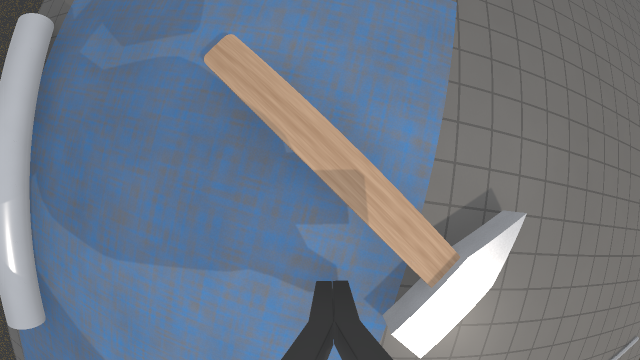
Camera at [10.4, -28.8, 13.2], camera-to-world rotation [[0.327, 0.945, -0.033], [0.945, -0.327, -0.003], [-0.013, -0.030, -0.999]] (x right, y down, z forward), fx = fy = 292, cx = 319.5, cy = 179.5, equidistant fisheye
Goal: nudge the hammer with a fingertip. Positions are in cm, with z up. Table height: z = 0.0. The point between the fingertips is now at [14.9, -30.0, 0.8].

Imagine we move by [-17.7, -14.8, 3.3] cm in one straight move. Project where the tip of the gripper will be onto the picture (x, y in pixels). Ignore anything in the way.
[8, 67]

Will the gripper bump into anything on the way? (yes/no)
no
